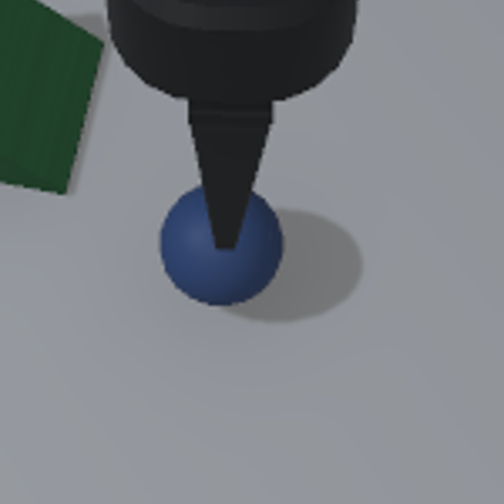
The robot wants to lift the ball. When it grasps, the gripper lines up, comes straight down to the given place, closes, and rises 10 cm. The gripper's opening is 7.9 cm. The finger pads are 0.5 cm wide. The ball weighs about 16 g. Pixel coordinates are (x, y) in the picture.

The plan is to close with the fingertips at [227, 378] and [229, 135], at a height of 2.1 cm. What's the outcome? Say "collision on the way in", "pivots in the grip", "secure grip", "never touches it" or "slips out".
secure grip
